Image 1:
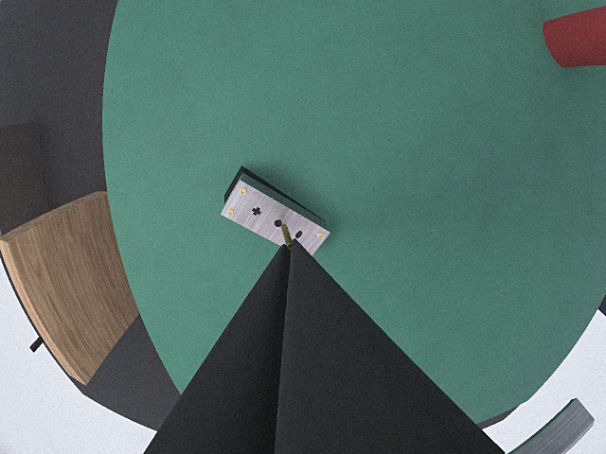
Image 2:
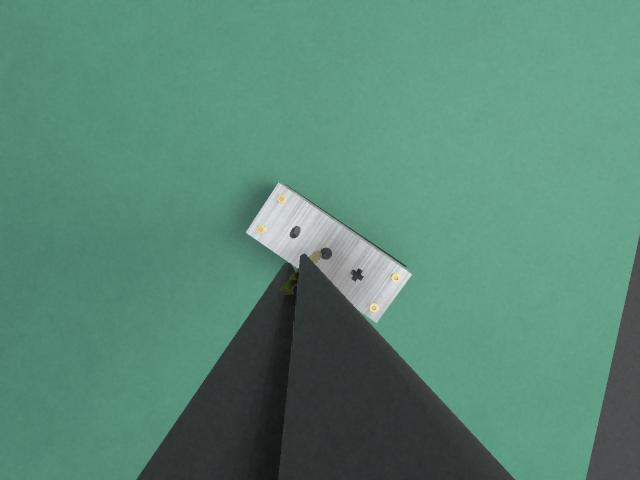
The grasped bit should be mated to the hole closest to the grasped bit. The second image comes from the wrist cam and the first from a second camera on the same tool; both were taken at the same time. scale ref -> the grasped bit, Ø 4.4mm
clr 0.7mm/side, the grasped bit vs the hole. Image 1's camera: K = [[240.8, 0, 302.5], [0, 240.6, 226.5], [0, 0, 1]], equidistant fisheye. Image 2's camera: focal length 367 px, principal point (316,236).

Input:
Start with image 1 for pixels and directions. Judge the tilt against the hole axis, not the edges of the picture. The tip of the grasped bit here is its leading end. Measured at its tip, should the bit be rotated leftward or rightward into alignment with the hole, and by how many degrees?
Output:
Rightward, 4°
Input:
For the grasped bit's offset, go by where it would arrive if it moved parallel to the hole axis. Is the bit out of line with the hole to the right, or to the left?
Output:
right
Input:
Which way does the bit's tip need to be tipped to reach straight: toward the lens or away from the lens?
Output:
Toward the lens, by 2°.
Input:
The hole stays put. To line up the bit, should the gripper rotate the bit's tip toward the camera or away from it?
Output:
Rotate the tip 2° toward the camera.
